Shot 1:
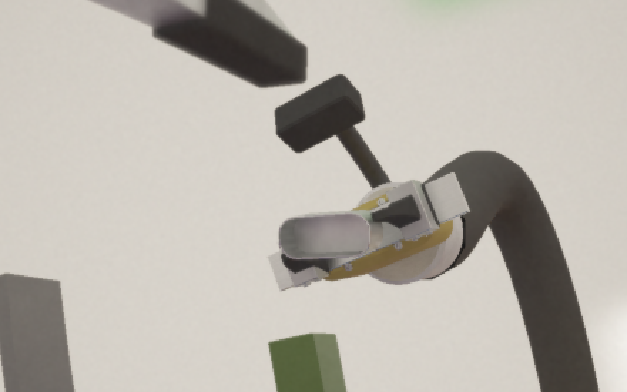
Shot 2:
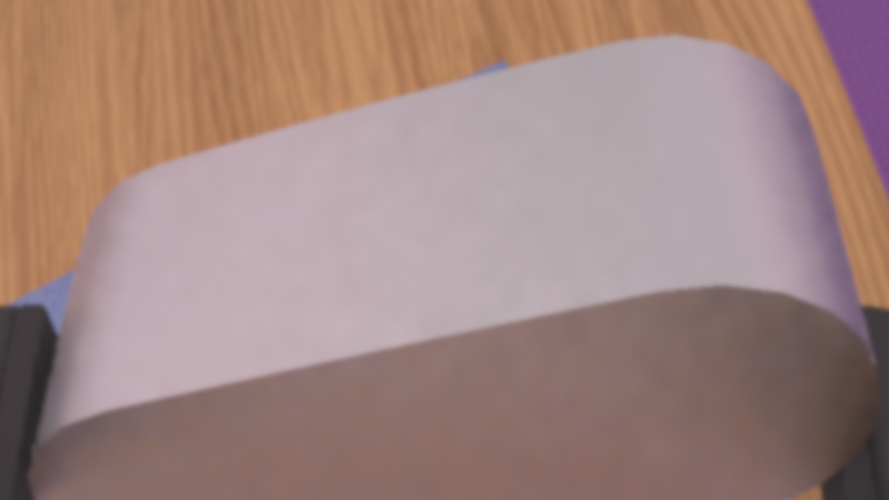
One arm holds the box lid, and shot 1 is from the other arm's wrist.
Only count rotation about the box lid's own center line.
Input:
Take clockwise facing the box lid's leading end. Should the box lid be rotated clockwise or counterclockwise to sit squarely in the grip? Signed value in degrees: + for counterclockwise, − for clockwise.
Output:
19
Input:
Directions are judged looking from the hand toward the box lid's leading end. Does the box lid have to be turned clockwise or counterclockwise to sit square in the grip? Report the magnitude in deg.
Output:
19 deg clockwise
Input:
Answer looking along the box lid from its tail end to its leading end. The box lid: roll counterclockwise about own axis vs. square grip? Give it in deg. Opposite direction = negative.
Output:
19
